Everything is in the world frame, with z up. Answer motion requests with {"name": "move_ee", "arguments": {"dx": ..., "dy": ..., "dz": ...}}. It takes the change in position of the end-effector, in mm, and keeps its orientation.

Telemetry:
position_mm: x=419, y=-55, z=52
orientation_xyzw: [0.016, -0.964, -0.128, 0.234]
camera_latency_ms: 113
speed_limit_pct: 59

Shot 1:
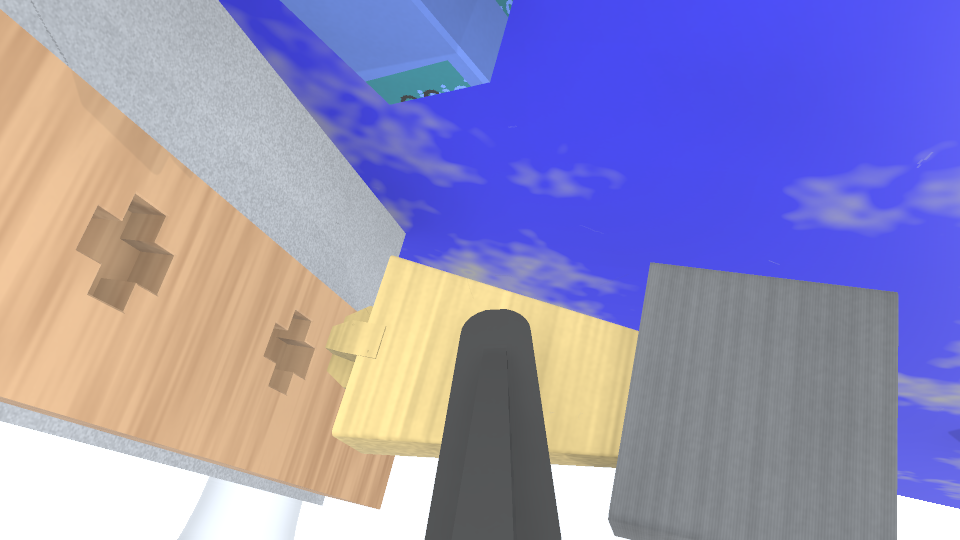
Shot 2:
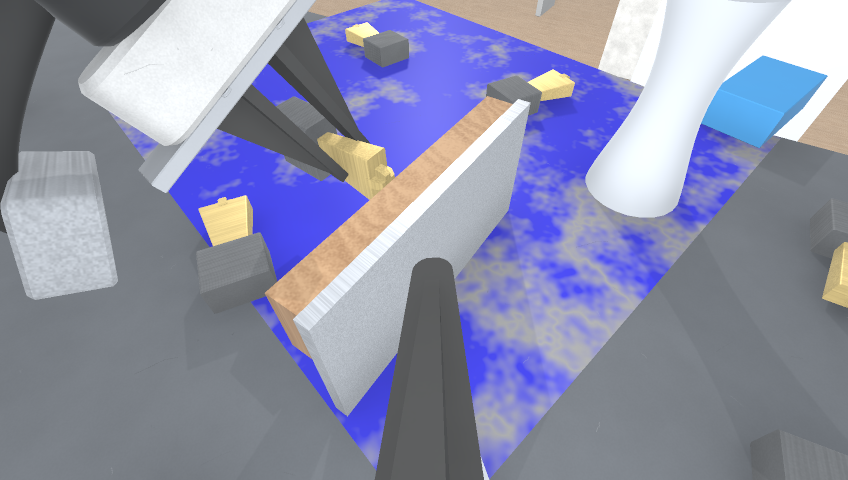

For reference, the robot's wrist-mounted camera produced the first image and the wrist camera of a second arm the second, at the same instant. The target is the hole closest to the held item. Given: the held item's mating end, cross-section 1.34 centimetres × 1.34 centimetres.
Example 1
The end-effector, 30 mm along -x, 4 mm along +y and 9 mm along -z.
{"name": "move_ee", "arguments": {"dx": -30, "dy": 4, "dz": -9}}
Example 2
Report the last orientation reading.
[0.016, -0.964, -0.128, 0.234]
